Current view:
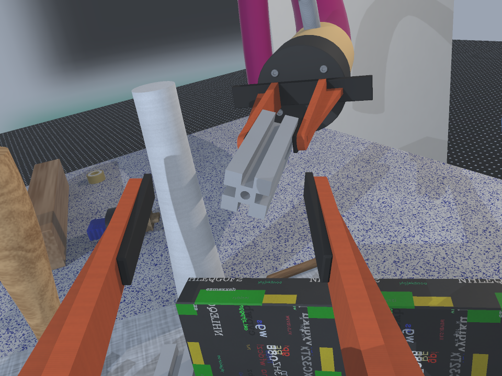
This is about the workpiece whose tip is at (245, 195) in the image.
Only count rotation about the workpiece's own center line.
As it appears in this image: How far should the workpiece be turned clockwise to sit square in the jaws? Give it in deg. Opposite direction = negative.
-17.7
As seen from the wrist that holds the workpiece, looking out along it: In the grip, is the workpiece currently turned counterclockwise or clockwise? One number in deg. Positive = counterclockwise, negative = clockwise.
+17.7
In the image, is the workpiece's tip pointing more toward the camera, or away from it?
toward
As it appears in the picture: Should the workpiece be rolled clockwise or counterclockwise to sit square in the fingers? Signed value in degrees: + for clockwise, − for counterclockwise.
-17.7
